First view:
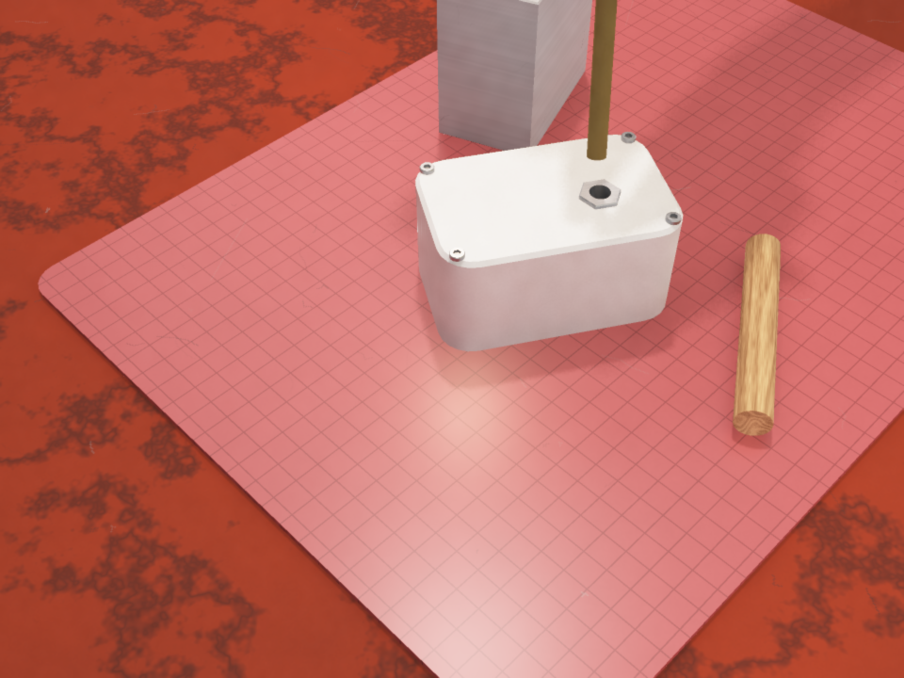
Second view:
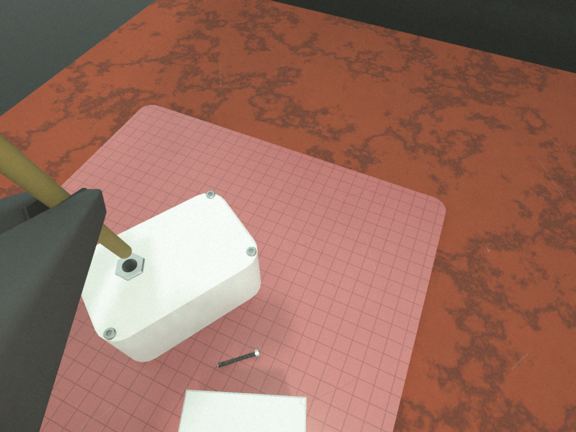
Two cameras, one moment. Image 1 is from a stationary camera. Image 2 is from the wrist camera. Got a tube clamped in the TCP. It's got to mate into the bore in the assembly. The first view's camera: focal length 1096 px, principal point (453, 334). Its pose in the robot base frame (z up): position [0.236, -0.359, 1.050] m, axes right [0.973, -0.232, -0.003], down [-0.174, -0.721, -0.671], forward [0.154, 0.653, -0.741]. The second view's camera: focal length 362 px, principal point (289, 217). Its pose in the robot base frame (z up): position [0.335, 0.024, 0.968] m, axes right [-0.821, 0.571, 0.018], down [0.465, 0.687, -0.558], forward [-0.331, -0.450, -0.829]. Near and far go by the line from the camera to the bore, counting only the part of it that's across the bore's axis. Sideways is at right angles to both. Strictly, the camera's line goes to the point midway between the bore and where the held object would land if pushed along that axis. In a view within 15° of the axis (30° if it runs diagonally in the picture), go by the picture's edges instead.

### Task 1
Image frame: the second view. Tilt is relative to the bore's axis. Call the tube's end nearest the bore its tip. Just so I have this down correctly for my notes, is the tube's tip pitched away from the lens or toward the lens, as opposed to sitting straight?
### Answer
Away
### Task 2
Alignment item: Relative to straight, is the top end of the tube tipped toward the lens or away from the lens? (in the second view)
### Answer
The top end is tipped 15° toward the lens.
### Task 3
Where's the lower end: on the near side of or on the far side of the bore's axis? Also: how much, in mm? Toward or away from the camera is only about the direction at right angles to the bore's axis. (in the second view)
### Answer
Near side, 2 mm
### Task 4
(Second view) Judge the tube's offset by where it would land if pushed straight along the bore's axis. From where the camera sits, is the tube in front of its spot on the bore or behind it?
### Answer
in front
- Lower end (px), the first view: (596, 156)
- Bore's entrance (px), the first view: (600, 192)
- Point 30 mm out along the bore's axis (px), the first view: (609, 121)
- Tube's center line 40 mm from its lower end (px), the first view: (604, 38)
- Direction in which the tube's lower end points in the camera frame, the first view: [0.01, 0.85, 0.53]
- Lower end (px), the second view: (124, 251)
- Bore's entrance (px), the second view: (129, 265)
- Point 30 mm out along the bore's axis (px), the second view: (105, 234)
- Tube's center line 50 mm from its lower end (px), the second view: (80, 216)
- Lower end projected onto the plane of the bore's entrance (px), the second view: (135, 265)
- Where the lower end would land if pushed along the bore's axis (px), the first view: (592, 190)
